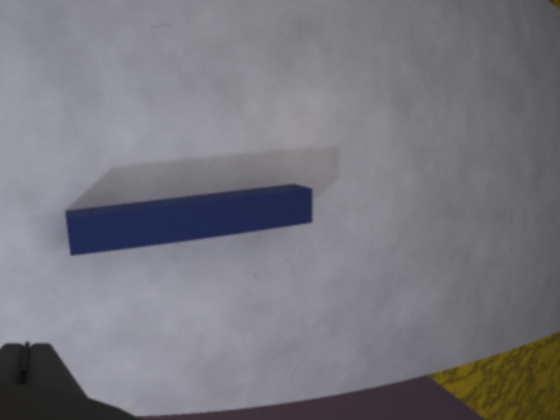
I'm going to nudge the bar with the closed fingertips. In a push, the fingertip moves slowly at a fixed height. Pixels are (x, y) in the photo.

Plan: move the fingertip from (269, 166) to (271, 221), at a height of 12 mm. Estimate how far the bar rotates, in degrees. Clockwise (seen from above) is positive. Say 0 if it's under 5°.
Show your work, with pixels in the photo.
In the photo, it goes mostly down.
The center of mass is at (195, 216).
The push's line passes right of the center of mass.
Pushing down, right of the center of mass, turns it clockwise.
Answer: 17
